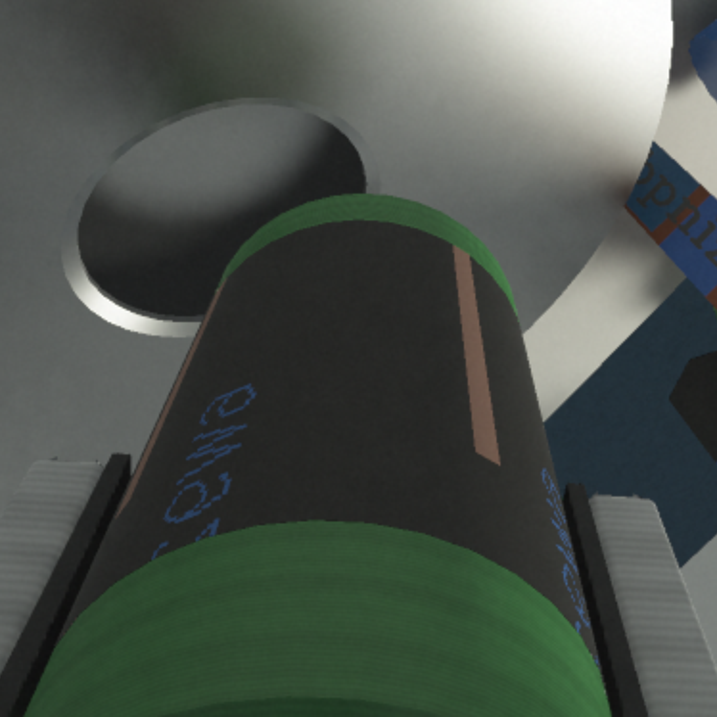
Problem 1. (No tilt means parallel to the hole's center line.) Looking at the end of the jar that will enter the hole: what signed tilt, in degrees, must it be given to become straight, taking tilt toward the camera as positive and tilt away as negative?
21°

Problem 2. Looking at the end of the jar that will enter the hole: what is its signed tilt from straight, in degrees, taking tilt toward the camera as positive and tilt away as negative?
-21°

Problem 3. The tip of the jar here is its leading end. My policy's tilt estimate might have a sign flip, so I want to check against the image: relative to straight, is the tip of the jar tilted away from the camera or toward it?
The tip is tilted away from the camera.

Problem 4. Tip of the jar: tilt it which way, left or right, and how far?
19° to the left

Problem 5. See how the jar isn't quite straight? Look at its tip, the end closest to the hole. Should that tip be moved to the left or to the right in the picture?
Left

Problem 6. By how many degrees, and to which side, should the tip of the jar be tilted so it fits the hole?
19° to the left

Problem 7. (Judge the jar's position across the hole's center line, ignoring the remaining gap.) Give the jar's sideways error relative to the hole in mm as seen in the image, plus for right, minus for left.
+12.7 mm
